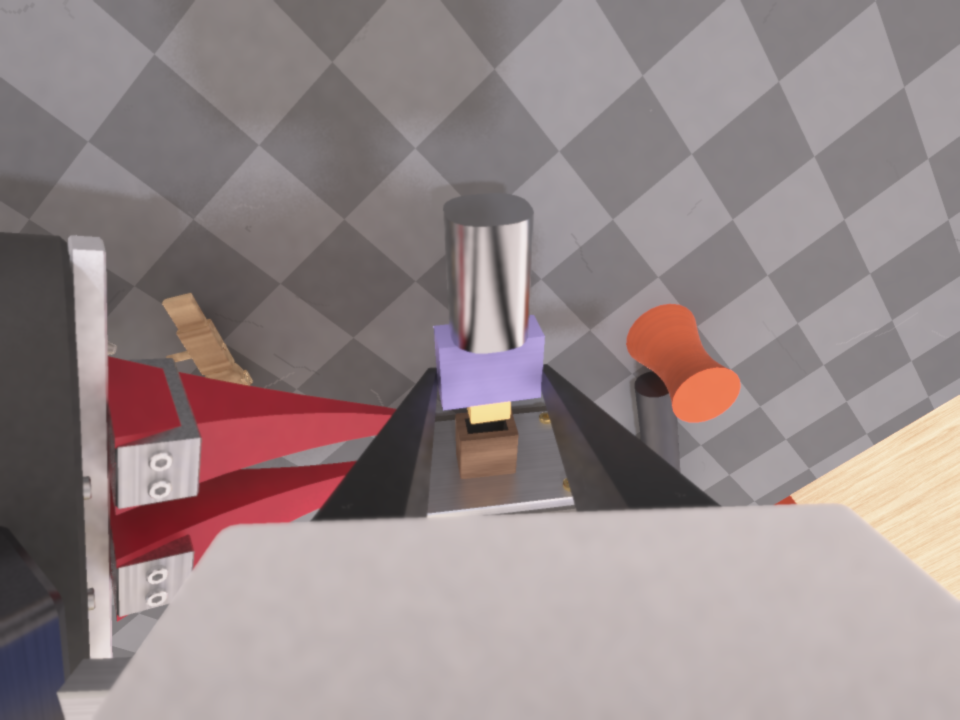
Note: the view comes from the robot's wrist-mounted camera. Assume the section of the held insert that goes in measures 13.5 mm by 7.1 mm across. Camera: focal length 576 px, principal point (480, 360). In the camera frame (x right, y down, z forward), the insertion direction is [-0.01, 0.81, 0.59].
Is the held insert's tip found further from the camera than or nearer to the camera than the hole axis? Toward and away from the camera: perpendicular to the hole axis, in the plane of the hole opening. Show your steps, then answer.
Tip at (488, 414), hole at (486, 424)
Gap along the axis ≈ 9.0 mm
Pushed straight in, it lands at (488, 433)
Its miss has a component of 9.6 px nearer to the camera
Scale that way ≈ 1.92 px/mm
Offset = 9.6 / 1.92 = 5.0 mm
Final answer: Nearer
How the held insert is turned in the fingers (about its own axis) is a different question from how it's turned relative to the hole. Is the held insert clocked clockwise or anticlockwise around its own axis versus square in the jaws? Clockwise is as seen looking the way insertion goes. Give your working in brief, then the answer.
Across its tip, its midline runs from (470, 417) to (506, 412)
Square in the fingers, that would run from (470, 415) to (507, 414)
So it's rolled about 9° anticlockwise
Final answer: Anticlockwise
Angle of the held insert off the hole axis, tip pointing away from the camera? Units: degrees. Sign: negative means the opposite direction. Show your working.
If it were straight, the held insert would be seen about 49° from end-on
It's seen about 48° from end-on
Its back end leans 49 - 48 = 1° nearer to the camera, so its tip points further from the camera
Final answer: 1
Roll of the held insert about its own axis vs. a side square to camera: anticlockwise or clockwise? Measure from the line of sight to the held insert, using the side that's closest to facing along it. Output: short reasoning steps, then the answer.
Across its tip, its midline runs from (470, 417) to (506, 412)
Square to the camera, that would run from (470, 414) to (507, 414)
So it's rolled about 11° anticlockwise
Final answer: Anticlockwise
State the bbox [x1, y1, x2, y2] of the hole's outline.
[464, 414, 508, 434]
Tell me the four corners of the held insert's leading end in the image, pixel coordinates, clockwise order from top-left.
(468, 410), (504, 405), (509, 418), (472, 423)
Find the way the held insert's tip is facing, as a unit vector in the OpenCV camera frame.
[0.01, 0.81, 0.59]
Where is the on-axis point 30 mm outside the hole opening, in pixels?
(487, 356)
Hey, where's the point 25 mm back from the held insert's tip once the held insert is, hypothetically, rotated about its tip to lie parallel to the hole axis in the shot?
(490, 355)
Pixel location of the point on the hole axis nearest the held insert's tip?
(486, 405)
